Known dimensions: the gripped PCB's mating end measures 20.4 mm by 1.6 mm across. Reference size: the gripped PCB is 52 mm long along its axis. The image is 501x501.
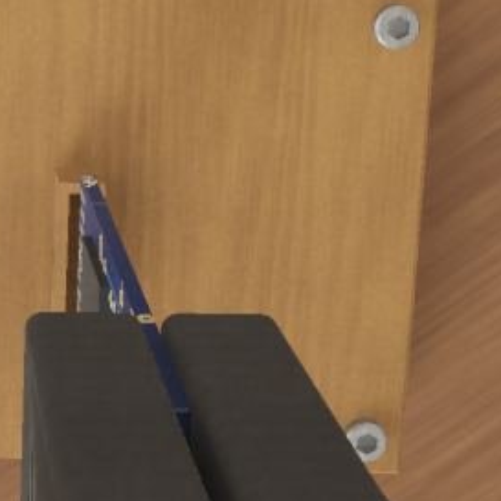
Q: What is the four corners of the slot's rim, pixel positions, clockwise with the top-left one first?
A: [69, 193], [94, 194], [88, 358], [63, 357]

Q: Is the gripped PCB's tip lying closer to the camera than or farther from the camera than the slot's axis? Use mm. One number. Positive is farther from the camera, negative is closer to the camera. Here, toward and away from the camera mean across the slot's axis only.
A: -5.9

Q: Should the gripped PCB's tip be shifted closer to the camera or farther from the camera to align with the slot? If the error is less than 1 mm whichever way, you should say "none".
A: Farther

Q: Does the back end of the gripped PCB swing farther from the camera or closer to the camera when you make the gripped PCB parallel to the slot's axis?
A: Closer

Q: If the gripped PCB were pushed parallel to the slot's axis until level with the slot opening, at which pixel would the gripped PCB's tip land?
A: [79, 231]

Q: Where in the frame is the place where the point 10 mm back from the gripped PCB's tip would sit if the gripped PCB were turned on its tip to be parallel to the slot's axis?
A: [92, 291]

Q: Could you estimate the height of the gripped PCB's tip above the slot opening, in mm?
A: 8.5 mm

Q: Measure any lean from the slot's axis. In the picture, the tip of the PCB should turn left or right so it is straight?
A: right

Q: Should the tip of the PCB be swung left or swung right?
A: It should be swung right.

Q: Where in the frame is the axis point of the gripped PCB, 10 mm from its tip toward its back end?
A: [96, 293]

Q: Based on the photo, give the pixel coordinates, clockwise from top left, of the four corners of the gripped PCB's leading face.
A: [81, 175], [94, 175], [88, 336], [75, 336]

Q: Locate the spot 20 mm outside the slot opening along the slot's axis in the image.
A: [92, 348]

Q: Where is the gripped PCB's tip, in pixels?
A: [85, 256]

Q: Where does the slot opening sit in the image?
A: [78, 276]
